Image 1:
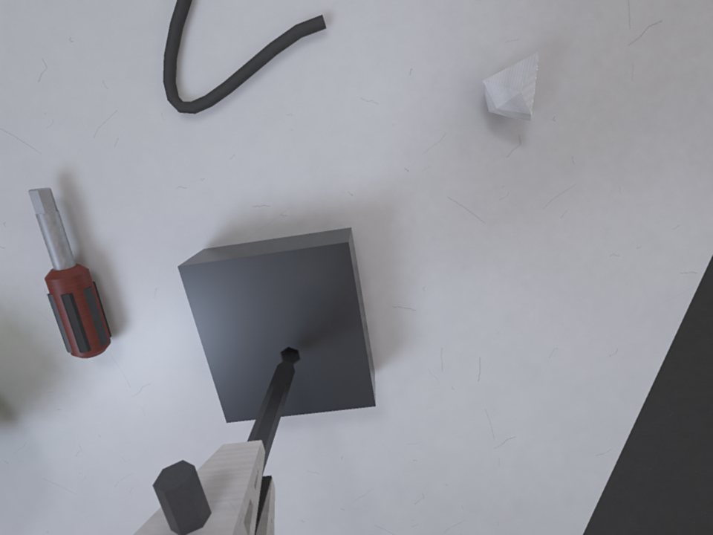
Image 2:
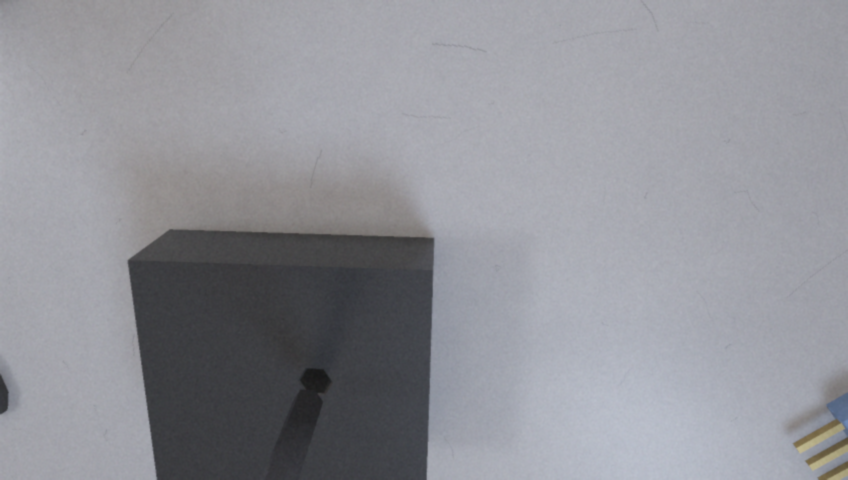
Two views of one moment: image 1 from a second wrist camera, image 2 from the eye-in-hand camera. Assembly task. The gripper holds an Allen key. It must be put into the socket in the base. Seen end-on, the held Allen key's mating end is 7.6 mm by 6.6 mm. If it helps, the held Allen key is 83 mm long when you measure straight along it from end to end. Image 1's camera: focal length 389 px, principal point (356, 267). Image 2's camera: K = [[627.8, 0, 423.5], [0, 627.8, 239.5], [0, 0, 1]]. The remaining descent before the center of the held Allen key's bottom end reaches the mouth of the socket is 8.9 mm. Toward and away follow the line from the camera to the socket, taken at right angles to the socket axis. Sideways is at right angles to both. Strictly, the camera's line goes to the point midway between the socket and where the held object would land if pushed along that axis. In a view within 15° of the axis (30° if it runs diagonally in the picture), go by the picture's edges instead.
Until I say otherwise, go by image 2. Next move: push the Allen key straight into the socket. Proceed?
Yes. It's lined up and straight, so push it straight in.
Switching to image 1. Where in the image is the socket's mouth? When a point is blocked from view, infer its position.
(290, 356)
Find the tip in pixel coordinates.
(286, 367)
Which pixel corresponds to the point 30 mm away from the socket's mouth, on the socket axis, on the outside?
(274, 401)
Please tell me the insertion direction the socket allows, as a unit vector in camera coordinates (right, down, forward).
[0.03, -0.32, 0.95]
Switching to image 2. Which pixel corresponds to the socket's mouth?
(315, 381)
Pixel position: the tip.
(308, 400)
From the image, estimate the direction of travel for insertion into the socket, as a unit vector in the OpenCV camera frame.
[0.03, -0.32, 0.95]
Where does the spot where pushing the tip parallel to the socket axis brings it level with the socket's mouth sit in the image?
(315, 381)
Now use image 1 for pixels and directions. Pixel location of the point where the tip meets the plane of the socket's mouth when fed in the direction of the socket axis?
(290, 356)
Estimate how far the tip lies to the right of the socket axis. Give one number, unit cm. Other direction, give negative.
0.01
